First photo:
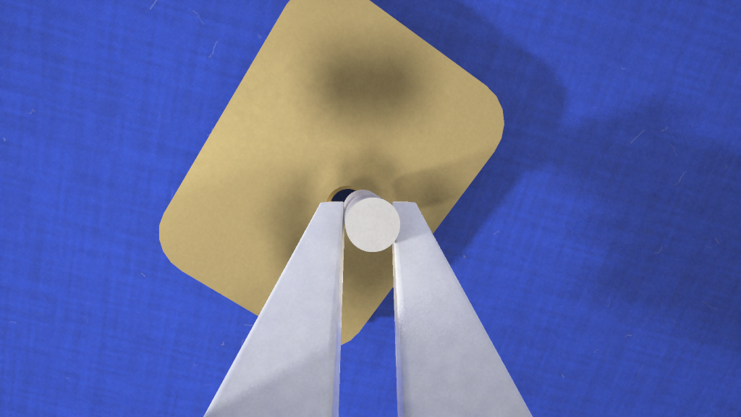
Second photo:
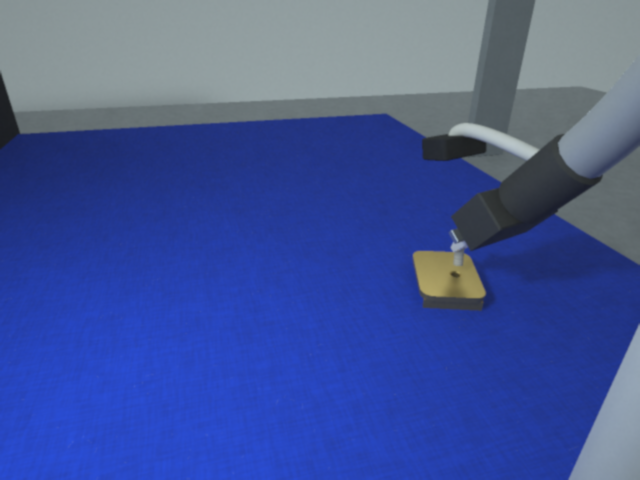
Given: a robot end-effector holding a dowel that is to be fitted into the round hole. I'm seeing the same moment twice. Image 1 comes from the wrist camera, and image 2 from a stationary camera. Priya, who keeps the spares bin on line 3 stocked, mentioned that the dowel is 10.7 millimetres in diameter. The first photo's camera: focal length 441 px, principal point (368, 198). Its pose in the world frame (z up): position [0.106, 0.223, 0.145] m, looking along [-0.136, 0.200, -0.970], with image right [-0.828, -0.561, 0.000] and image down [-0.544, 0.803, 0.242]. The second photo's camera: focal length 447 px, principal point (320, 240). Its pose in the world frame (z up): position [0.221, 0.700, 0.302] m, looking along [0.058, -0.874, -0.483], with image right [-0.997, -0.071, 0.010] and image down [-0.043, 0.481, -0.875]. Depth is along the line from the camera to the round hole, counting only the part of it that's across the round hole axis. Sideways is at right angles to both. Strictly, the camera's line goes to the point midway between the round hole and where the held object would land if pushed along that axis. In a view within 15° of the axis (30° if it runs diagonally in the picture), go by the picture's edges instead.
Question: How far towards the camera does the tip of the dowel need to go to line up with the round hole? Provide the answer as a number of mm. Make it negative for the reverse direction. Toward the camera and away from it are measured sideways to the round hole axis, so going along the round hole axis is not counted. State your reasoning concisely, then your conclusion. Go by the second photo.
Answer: The second photo: tip at (458, 264), round hole at (455, 274)
The first photo: tip at (362, 209), round hole at (348, 207)
Let g be the gap along the axis, d the offset away from the second photo's camera, and s the offset to the right in the second photo
s ≈ 0.9 mm
In the second photo it looks 11.5 mm out along the axis: 0.85 g + 0.52 d = 11.5
In the first photo it looks -0.3 mm out along the axis: 0.26 g - 0.73 d + 0.63 s = -0.3
Solving: g = 10.5 mm, d = 4.9 mm
So: +4.9

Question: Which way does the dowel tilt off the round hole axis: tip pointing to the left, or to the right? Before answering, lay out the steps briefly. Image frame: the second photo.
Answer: Tip at (458, 264)
10 mm back along its center line: (458, 256)
If it were straight, that would be at (459, 257)
The difference has a component of 0.9 px to the left
At about 0.91 px/mm, that's 0.9 / 0.91 = 1.0 mm
Its back end leans asin(1.0 / 10) = 6° that way, so its tip points to the right
So: Right

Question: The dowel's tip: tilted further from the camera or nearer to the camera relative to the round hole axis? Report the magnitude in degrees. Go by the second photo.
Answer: 10° nearer
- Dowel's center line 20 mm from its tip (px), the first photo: (367, 216)
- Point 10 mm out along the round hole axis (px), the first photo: (346, 217)
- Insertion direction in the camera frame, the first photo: [0.00, -0.24, 0.97]
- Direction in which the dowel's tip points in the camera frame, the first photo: [-0.07, -0.06, 1.00]
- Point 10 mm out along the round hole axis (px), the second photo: (456, 266)
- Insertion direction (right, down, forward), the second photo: [-0.01, 0.88, 0.48]
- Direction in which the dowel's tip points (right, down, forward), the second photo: [0.02, 0.95, 0.31]
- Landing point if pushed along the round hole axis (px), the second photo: (456, 272)
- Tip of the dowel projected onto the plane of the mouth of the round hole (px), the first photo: (362, 199)

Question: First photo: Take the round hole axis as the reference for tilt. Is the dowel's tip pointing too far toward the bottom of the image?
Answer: Yes

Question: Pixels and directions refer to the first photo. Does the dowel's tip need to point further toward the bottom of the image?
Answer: No

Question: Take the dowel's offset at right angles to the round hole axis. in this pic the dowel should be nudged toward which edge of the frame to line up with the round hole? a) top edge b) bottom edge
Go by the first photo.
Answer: b

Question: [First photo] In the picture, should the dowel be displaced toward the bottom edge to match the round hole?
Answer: Yes
